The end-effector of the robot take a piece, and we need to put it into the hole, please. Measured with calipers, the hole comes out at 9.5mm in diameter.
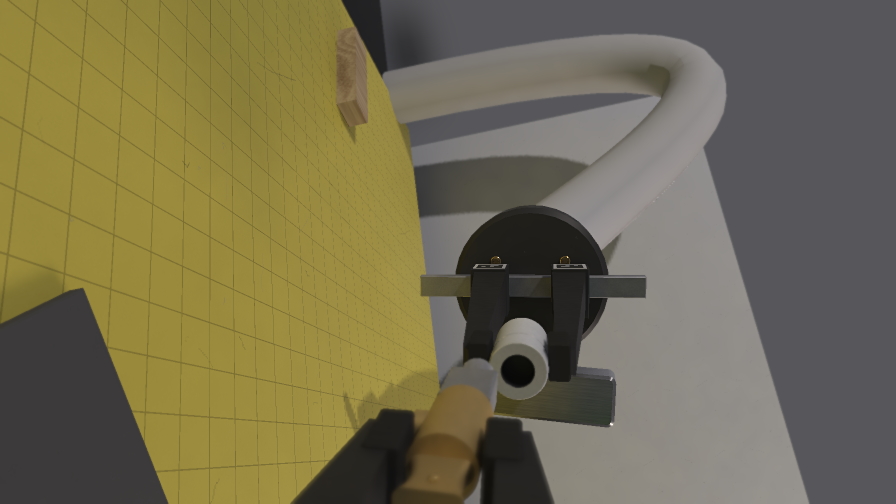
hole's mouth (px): (517, 371)
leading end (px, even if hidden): (477, 374)
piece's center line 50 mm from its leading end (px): (439, 474)
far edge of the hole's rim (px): (513, 386)
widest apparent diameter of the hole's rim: 34 px
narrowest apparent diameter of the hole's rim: 32 px
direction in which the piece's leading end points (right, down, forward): [0.16, -0.13, 0.98]
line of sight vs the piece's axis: 20°
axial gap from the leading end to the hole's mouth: 25.1 mm
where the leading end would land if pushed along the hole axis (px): (487, 346)

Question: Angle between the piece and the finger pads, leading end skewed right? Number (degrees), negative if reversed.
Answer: +4

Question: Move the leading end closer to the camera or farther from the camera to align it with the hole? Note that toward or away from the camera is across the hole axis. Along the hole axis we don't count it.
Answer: farther

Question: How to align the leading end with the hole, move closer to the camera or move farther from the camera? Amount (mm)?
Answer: farther, 4.9 mm
